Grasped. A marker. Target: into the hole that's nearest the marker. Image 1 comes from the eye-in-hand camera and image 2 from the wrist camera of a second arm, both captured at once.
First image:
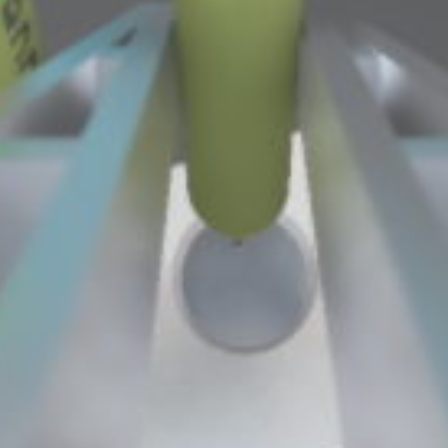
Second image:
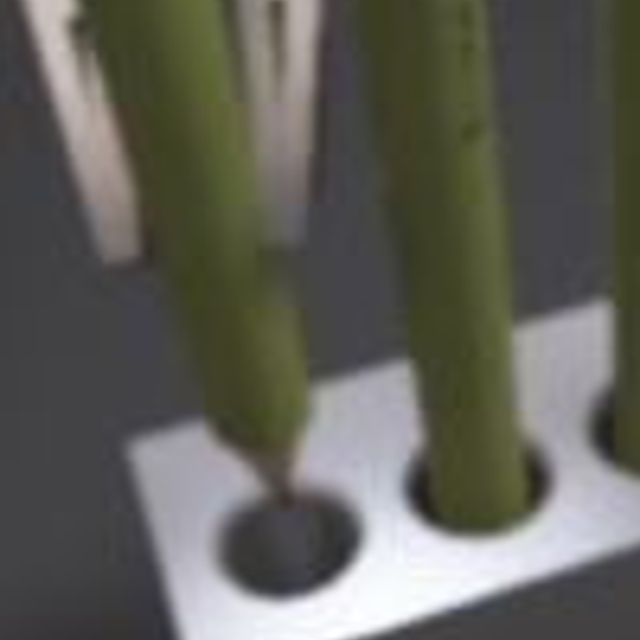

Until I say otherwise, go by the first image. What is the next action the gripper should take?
It's lined up and straight, so guide it straight in.
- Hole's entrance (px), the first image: [244, 272]
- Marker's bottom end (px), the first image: [238, 240]
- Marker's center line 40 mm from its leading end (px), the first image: [237, 60]
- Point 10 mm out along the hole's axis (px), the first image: [244, 239]
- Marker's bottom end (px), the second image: [284, 501]
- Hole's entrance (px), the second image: [289, 538]
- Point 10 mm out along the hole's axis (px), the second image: [274, 483]
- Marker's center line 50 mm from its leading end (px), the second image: [188, 151]
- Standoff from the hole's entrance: 7.8 mm
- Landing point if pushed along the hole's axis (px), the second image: [295, 543]
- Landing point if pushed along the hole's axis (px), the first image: [238, 266]
